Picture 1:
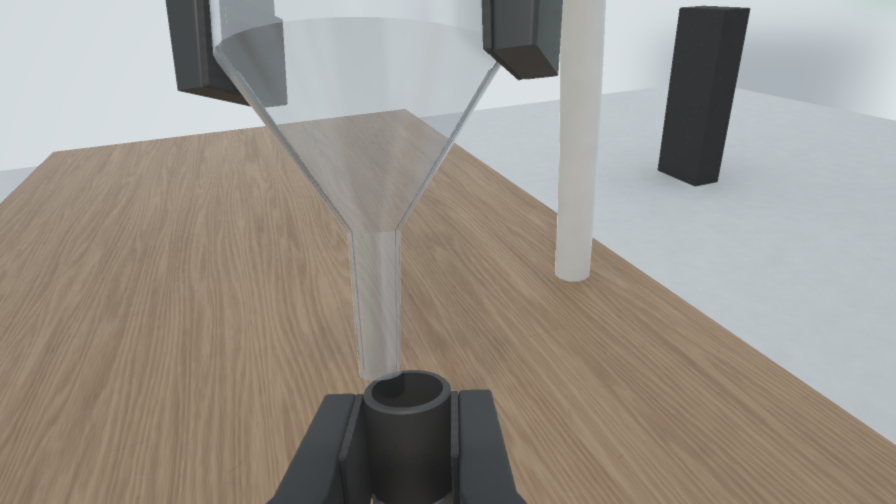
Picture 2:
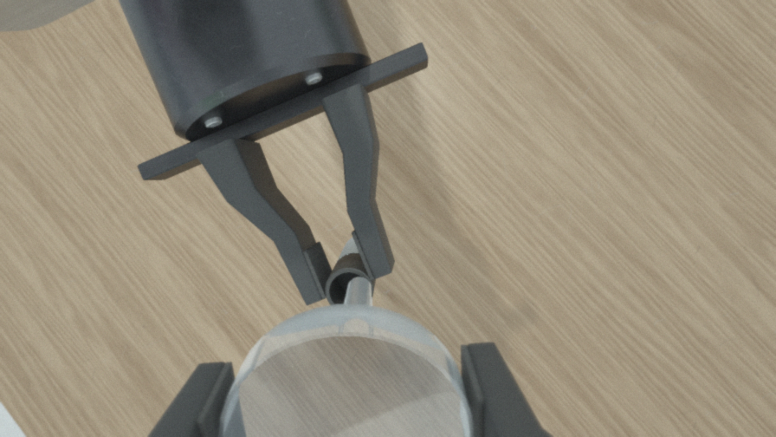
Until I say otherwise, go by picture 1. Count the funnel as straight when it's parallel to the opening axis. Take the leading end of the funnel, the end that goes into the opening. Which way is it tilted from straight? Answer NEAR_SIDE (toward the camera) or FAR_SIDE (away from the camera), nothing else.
NEAR_SIDE
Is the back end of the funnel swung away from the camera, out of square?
Yes
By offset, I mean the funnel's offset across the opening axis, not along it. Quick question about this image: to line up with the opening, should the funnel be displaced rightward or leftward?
It should be displaced rightward.
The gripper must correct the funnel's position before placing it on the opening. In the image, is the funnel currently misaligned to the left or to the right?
To the left
